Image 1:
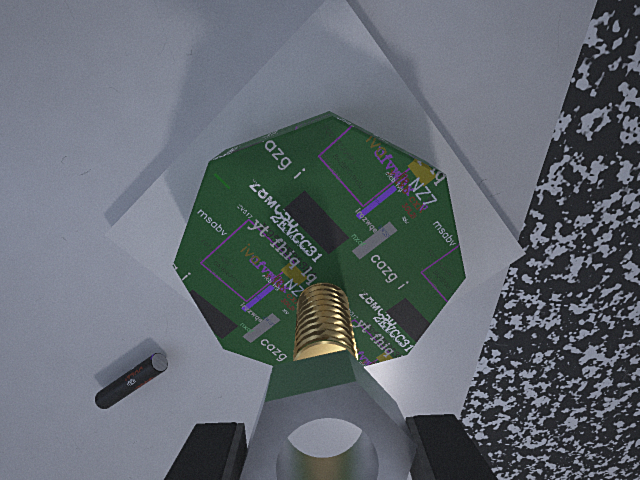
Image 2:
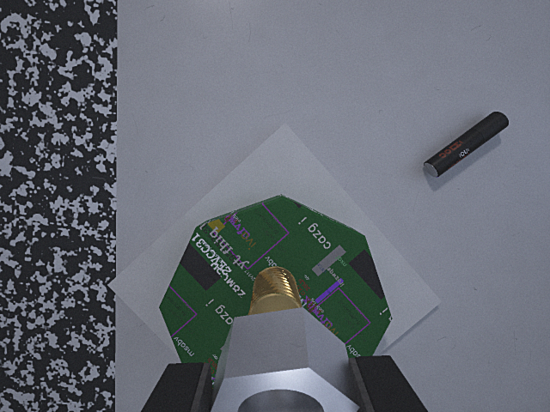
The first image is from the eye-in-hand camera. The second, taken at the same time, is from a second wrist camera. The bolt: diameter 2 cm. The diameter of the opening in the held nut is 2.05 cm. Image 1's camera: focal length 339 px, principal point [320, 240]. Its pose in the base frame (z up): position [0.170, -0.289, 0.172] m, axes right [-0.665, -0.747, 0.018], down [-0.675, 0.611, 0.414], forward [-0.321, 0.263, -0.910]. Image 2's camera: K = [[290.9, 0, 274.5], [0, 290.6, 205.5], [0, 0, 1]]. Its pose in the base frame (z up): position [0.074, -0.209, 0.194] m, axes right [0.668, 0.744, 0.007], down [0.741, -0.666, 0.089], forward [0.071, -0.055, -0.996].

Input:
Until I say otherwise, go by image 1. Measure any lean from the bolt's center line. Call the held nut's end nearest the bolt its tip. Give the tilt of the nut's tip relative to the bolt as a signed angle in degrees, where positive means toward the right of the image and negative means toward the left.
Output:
-2°

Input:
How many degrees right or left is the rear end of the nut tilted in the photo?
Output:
2° right.

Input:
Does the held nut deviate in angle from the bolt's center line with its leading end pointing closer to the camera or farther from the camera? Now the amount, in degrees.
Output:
farther, 21°

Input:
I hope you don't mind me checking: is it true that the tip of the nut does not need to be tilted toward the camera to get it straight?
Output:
No

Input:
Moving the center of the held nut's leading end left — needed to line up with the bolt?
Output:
no

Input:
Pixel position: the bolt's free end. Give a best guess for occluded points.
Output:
[325, 367]

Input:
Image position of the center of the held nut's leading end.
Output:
[323, 418]

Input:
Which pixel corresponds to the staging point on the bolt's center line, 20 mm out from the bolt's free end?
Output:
[328, 430]

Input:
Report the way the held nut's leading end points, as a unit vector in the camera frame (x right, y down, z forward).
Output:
[-0.03, -0.06, 1.00]

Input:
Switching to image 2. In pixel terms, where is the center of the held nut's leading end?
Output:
[280, 351]

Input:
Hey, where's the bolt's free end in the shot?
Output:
[276, 320]

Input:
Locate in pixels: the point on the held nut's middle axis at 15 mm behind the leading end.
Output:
[280, 407]

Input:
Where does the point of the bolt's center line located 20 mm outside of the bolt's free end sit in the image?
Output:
[276, 355]

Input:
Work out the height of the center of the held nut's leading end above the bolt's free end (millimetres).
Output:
17.2 mm

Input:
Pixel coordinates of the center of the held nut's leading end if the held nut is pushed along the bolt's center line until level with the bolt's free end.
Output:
[279, 322]

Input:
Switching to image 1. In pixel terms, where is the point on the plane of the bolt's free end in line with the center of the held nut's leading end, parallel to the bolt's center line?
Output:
[322, 366]

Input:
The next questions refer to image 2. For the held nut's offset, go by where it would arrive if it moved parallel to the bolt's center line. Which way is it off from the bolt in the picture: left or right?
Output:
Right

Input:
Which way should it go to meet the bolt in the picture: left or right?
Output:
Left
